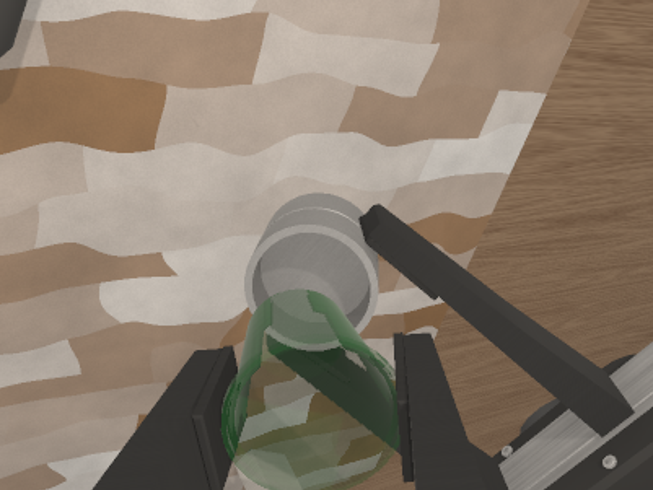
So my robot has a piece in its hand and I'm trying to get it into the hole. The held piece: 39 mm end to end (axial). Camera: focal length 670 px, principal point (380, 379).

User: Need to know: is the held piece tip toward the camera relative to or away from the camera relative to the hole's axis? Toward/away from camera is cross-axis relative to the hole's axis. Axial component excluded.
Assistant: away
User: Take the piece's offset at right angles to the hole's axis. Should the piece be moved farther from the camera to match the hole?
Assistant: No
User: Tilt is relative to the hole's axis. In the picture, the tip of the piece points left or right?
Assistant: left
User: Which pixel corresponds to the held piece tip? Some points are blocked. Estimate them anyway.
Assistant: (298, 336)
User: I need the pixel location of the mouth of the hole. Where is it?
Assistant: (311, 290)
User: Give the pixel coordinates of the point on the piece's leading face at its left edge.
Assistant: (247, 328)
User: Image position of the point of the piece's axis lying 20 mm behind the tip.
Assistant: (306, 376)
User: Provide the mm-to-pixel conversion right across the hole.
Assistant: 3.6
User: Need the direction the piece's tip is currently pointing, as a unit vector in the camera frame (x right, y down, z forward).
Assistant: [-0.20, -0.48, 0.85]
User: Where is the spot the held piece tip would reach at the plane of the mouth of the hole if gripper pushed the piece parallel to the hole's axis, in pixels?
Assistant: (307, 297)
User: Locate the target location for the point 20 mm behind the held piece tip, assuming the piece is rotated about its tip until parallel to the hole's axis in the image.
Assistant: (288, 375)
